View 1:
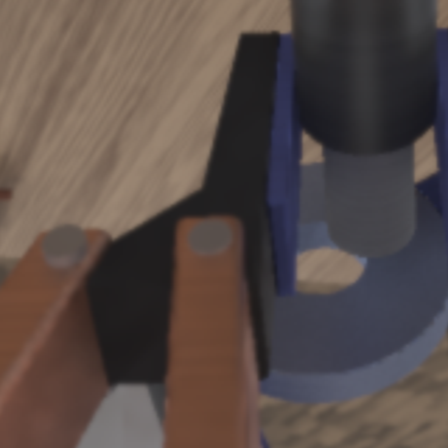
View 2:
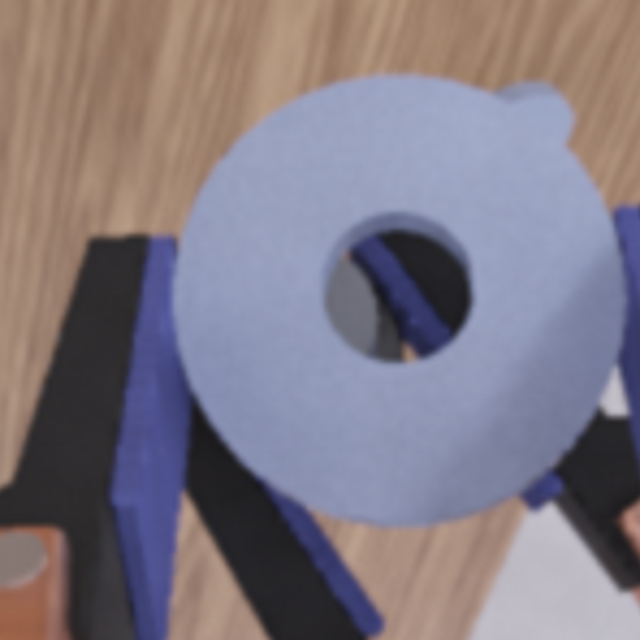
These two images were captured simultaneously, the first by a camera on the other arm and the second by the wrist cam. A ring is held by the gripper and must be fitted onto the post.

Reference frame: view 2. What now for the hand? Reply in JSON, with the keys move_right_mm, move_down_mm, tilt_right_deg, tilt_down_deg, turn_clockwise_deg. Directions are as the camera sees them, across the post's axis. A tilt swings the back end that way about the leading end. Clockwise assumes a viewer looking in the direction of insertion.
{"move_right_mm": -8.3, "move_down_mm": 1.0, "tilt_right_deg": 2, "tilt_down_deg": 3, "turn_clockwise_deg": 0}
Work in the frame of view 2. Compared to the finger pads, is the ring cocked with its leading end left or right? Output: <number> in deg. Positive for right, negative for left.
0.0
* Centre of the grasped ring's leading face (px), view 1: (320, 256)
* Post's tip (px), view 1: (371, 225)
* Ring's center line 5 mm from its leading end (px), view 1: (322, 280)
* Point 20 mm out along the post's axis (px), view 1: (374, 322)
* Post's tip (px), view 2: (306, 317)
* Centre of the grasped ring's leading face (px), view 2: (398, 301)
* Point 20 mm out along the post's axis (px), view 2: (298, 272)
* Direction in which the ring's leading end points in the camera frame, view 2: [0.05, 0.38, 0.92]
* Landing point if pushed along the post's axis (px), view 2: (398, 305)
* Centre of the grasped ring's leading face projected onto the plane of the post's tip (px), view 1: (320, 247)
